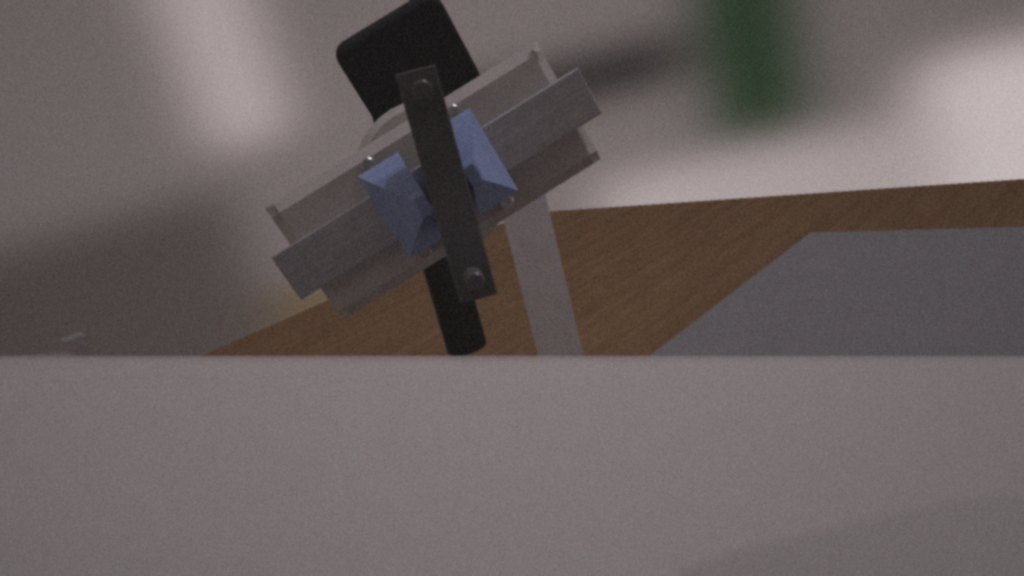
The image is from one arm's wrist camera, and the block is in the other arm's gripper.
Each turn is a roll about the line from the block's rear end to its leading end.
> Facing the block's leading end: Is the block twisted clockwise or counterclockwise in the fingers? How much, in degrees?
16.4° clockwise
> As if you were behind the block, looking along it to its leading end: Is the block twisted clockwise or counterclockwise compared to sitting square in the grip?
counterclockwise
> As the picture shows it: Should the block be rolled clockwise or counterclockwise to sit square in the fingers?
counterclockwise
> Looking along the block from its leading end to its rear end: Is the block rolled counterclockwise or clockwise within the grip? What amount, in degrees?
16.4° clockwise
